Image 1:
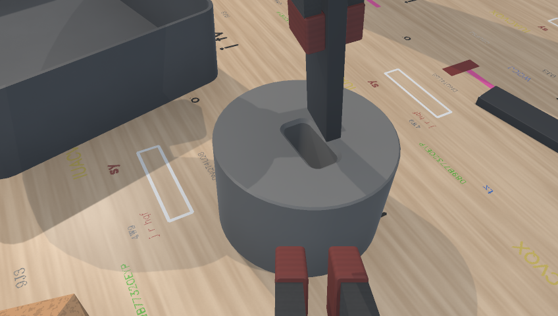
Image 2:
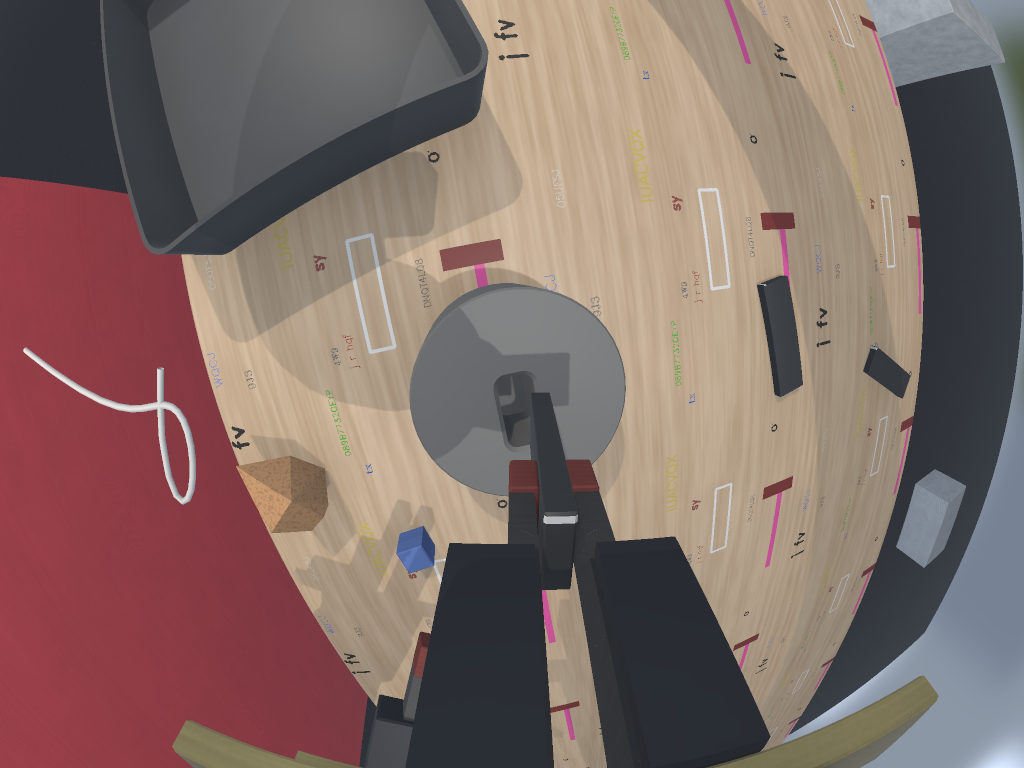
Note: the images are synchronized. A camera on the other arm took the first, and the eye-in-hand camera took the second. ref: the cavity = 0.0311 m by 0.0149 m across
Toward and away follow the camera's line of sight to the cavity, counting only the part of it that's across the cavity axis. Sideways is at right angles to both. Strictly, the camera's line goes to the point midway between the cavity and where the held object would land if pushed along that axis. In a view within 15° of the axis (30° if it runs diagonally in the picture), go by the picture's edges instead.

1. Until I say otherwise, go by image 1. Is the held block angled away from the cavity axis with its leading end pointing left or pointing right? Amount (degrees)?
Right, 6°
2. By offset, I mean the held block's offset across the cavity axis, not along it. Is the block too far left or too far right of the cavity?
right
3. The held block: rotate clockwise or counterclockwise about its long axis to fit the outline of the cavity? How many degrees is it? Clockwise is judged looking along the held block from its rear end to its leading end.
Counterclockwise, 10°
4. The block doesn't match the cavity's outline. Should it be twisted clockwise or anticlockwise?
anticlockwise
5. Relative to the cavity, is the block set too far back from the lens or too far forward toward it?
Too far back from the lens, 3.0 mm.
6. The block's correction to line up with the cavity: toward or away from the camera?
Toward
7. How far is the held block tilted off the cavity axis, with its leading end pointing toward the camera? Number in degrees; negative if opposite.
-6
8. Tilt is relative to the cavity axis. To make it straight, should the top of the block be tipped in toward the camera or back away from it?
It should be tipped 6 degrees back away from the camera.
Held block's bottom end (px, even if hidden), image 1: [323, 123]
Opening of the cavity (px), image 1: [310, 142]
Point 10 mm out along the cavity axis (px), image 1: [312, 126]
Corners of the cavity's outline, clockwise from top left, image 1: [280, 127], [306, 118], [341, 157], [314, 168]
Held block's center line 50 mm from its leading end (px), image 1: [324, 31]
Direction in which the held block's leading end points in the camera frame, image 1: [0.07, 0.64, 0.77]
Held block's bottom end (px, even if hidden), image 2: [539, 420]
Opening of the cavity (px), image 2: [520, 413]
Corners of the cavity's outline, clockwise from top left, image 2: [495, 380], [532, 373], [544, 443], [510, 450]
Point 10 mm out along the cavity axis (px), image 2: [524, 421]
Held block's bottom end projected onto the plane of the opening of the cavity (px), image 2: [535, 411]
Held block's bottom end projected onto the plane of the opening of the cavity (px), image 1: [321, 139]
